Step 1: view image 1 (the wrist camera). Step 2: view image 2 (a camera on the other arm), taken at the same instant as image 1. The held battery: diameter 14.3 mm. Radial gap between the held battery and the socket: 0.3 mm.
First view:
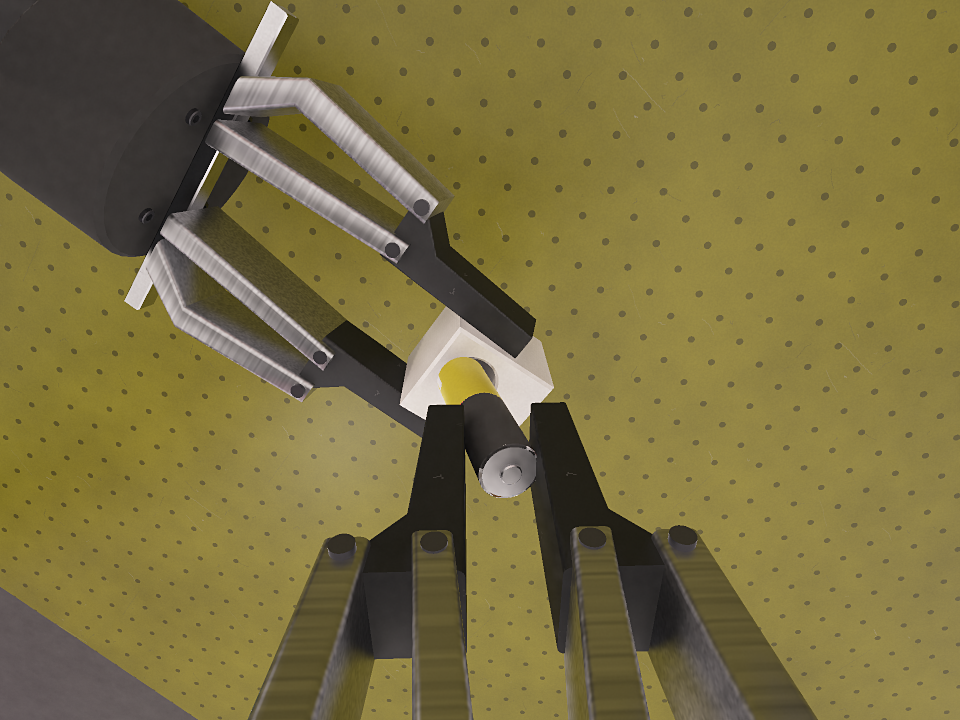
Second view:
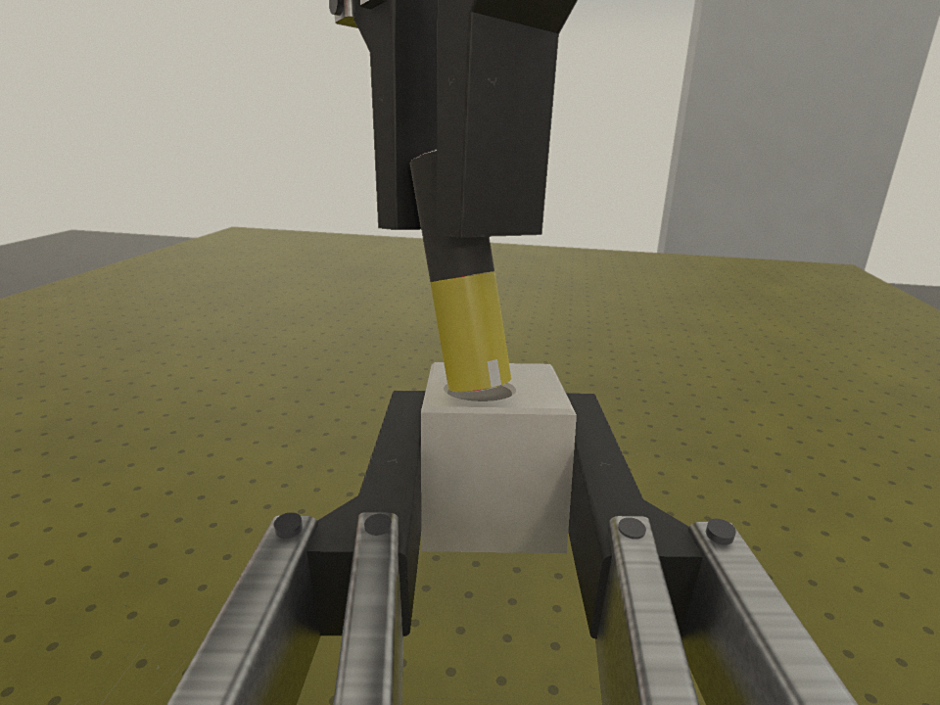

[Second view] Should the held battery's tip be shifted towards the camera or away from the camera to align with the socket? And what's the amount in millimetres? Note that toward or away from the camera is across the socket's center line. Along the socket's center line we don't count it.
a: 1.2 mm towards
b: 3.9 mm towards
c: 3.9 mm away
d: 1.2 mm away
c

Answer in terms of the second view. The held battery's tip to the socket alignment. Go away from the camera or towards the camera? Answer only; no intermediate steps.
away

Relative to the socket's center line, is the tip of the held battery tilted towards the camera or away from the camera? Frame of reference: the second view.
towards

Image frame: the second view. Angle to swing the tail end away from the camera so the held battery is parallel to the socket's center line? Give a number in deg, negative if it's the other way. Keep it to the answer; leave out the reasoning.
-8
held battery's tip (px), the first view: (460, 378)
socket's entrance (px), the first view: (471, 381)
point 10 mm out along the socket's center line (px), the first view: (471, 398)
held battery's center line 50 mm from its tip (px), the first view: (510, 472)
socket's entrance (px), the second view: (479, 388)
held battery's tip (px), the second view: (480, 385)
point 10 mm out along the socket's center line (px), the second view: (480, 346)
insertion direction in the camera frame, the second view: [-0.02, 0.97, 0.26]
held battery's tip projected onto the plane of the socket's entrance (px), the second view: (479, 394)
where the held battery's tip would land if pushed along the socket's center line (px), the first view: (460, 375)

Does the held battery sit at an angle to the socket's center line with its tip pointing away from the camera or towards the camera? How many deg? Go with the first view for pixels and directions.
away, 3°
